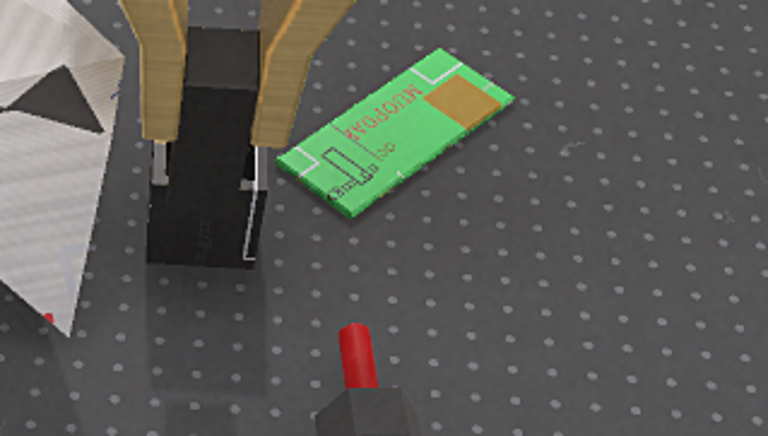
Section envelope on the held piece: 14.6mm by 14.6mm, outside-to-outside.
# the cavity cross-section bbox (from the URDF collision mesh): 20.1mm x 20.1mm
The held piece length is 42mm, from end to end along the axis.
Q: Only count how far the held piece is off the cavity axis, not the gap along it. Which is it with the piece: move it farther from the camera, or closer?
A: Move it farther from the camera, 17.2 mm.

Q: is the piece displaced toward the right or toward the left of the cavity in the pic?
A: toward the left

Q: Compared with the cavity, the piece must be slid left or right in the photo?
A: Right

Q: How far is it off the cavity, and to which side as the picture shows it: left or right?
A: 0.9 mm to the left

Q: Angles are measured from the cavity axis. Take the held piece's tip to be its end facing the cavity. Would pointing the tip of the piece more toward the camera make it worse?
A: No

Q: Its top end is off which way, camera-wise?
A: Toward the camera.

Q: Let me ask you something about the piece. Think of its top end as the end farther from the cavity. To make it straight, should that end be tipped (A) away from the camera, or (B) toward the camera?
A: A
